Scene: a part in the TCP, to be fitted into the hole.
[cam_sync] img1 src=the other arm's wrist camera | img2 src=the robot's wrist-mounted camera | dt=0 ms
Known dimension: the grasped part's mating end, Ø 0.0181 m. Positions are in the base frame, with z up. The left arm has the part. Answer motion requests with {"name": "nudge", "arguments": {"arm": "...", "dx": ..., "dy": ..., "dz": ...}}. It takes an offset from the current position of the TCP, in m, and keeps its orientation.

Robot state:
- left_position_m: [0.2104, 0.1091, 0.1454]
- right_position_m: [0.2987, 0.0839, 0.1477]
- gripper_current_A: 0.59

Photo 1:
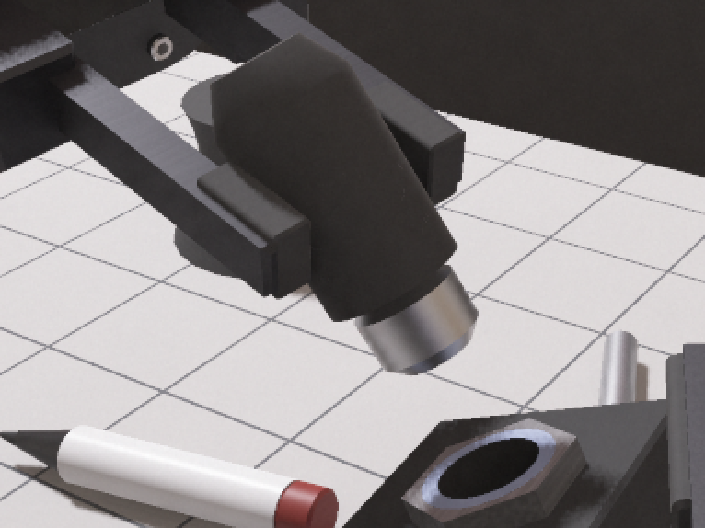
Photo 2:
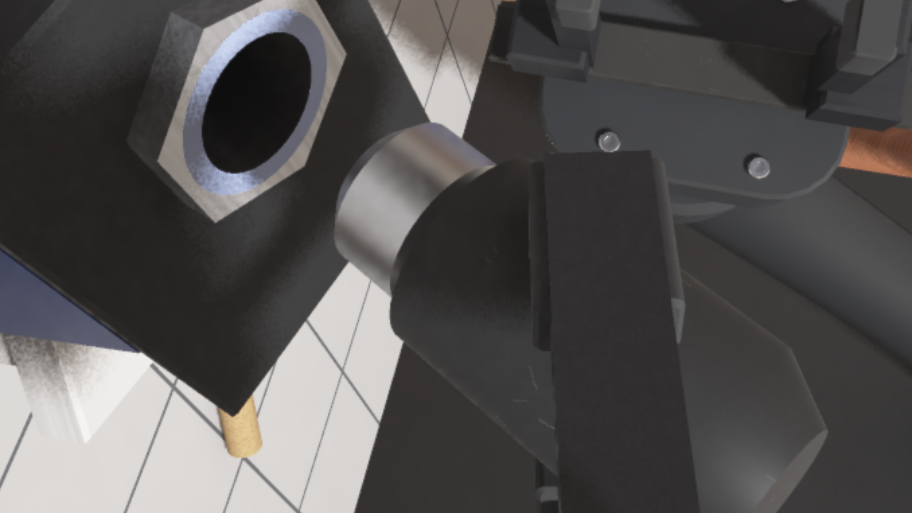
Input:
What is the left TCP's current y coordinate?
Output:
0.1091 m
